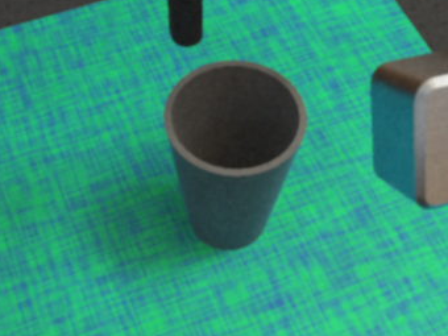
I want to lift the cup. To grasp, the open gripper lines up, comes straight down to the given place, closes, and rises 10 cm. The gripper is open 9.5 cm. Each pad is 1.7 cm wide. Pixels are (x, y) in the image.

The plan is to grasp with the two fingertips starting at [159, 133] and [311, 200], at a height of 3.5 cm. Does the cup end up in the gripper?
Yes.
